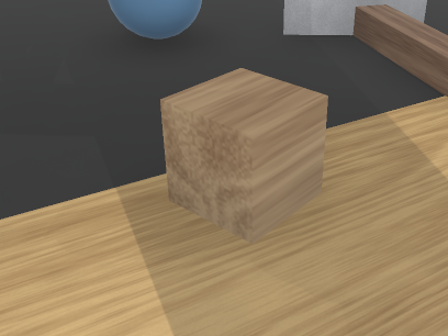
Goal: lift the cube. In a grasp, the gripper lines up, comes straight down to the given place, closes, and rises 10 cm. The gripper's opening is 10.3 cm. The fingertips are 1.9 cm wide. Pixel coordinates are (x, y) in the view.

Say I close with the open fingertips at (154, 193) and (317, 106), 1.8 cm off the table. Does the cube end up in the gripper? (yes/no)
yes
